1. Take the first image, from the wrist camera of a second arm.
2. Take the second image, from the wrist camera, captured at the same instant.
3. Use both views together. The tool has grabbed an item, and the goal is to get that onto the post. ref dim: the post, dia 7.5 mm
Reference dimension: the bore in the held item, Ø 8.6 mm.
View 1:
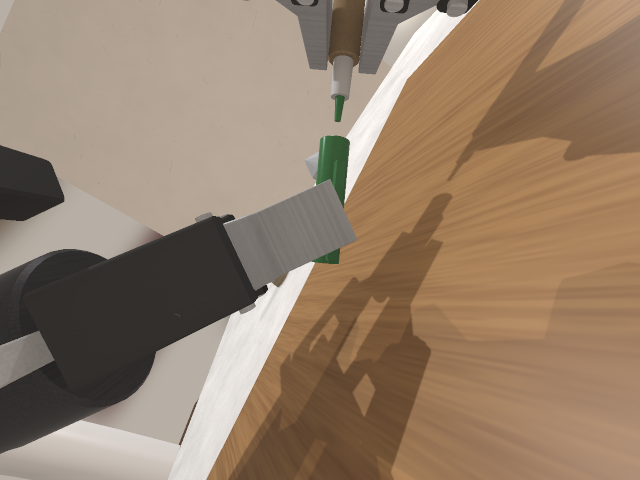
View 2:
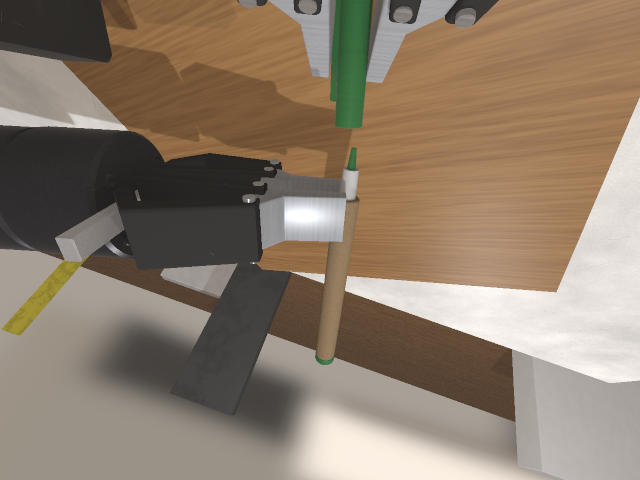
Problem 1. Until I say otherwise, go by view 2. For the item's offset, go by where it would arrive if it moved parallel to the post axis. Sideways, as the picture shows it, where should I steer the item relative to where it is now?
Further right
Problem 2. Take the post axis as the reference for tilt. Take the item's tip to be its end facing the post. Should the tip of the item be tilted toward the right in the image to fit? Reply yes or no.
no
